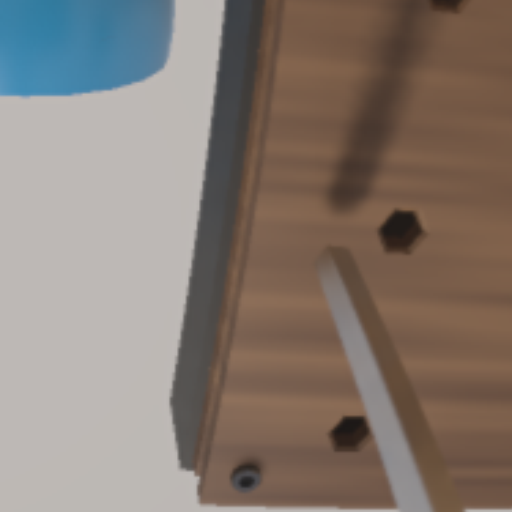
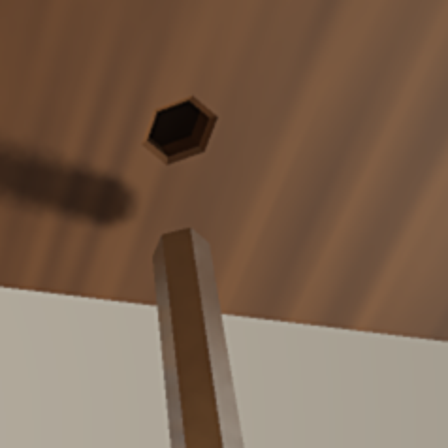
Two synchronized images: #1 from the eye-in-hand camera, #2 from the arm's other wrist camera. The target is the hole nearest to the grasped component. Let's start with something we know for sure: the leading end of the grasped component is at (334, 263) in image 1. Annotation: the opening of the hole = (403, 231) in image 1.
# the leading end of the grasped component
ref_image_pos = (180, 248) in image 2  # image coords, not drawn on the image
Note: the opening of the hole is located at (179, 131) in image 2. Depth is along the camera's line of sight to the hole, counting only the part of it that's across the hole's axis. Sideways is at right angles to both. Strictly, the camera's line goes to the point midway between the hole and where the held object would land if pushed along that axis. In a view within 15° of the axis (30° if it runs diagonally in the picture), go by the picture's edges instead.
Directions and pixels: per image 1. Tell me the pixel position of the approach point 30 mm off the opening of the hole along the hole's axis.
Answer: (486, 372)

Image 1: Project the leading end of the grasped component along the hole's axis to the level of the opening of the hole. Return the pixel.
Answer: (324, 243)

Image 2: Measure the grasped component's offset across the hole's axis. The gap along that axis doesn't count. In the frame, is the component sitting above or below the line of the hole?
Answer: Below

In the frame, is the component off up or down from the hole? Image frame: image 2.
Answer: down

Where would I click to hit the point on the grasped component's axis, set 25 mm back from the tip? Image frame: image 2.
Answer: (201, 409)

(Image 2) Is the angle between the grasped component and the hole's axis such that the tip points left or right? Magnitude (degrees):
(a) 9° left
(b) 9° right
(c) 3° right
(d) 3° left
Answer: b

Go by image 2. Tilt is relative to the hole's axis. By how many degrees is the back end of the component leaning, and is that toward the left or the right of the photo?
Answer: 9°, toward the left.

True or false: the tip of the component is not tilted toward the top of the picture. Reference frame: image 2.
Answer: False

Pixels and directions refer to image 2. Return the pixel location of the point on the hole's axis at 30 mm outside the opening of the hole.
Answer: (282, 277)

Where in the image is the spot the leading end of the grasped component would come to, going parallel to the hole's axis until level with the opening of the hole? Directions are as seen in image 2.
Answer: (167, 225)
